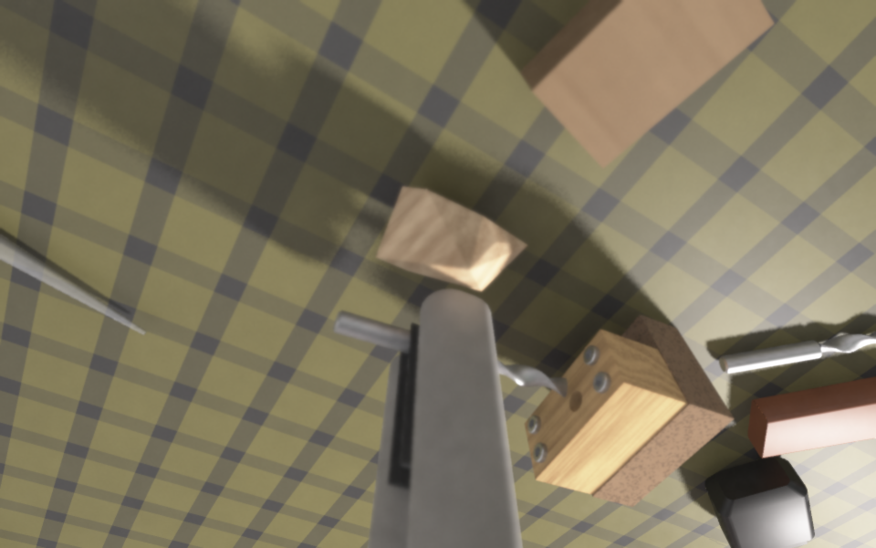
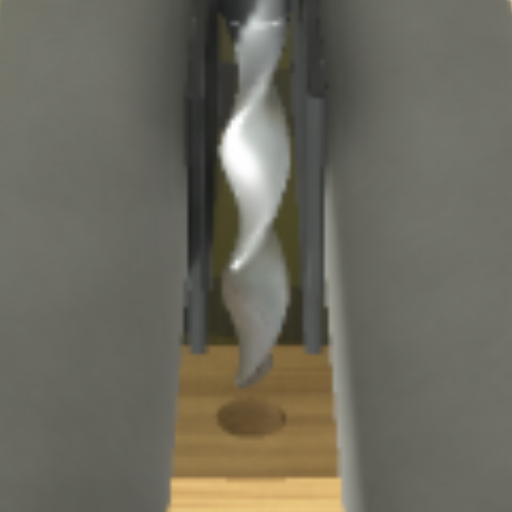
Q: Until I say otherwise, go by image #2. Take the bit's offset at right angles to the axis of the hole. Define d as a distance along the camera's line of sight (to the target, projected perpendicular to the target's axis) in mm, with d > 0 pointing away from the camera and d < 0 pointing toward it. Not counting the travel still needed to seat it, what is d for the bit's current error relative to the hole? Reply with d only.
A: 3.5

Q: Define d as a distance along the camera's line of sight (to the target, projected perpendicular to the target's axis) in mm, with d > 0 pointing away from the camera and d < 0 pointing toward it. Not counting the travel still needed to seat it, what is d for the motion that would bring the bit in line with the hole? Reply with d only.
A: -3.5

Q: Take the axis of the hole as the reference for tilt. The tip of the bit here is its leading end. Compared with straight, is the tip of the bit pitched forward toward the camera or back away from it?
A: The tip is pitched back away from the camera.
